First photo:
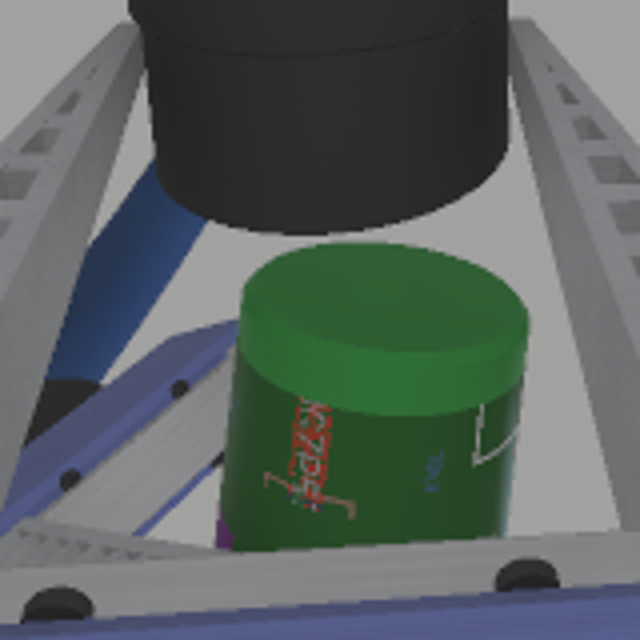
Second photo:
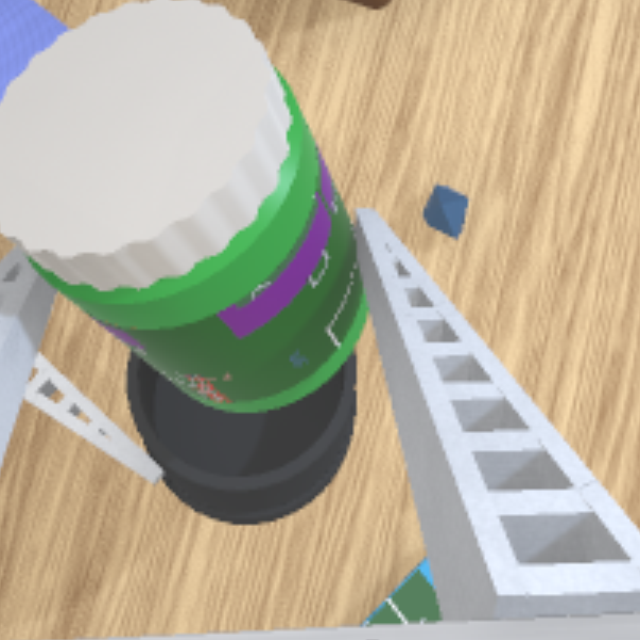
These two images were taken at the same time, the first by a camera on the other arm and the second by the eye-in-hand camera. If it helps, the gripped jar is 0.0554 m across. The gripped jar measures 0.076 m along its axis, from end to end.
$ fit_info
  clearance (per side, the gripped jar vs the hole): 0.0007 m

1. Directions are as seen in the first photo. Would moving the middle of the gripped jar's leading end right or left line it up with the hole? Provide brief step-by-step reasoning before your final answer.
Leading end at (388, 289), hole at (335, 140)
Gap along the axis ≈ 32.9 mm
Pushed straight in, it lands at (380, 132)
Its miss has a component of 45.0 px right
Scale that way ≈ 5.48 px/mm
Offset = 45.0 / 5.48 = 8.2 mm
Answer: Left
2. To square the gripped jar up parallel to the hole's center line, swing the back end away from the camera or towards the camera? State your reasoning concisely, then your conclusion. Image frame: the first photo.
Leading end at (388, 289)
30 mm back along its center line: (371, 443)
If it were straight, that would be at (394, 421)
The difference has a component of 23.6 px towards the camera
At about 3.8 px/mm, that's 23.6 / 3.8 = 6.2 mm
Its back end leans asin(6.2 / 30) = 12° that way, so its leading end points away from the camera
Answer: Away
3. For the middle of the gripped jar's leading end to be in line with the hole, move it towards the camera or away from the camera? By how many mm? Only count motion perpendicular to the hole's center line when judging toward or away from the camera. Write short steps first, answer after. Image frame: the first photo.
The first photo: leading end at (388, 289), hole at (335, 140)
The second photo: leading end at (261, 297), hole at (241, 364)
Let g be the gap along the axis, d the offset away from the first photo's camera, and s the offset to the right in the first photo
s ≈ 8.2 mm
In the first photo it looks 28.8 mm out along the axis: 0.9 g - 0.44 d + 0.01 s = 28.8
In the second photo it looks 7.7 mm across the axis (right is positive): 0.6 d + 0.8 s = 7.7
Solving: g = 32.8 mm, d = 1.9 mm
Answer: 1.9 mm towards
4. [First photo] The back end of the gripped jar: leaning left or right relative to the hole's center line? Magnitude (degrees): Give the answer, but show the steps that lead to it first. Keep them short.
Leading end at (388, 289)
30 mm back along its center line: (371, 443)
If it were straight, that would be at (394, 421)
The difference has a component of 25.2 px left
At about 5.11 px/mm, that's 25.2 / 5.11 = 4.9 mm
Its back end leans asin(4.9 / 30) = 9° that way, so its leading end points right
Answer: 9° left
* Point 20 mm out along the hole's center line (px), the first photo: (341, 239)
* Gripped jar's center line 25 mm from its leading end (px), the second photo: (225, 251)
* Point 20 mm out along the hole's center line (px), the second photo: (236, 337)
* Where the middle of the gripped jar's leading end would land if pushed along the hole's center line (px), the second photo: (266, 346)
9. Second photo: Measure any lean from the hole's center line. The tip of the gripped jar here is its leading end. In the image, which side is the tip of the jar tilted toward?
Right
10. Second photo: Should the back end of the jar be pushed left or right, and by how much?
Right, 15°
